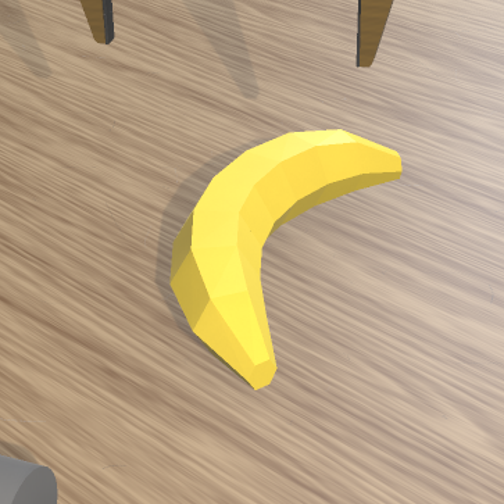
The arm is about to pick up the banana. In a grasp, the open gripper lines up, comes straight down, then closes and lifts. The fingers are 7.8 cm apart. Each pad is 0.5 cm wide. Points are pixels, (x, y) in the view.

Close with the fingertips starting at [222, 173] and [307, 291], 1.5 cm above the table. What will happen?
It slips out of the fingers as they lift.
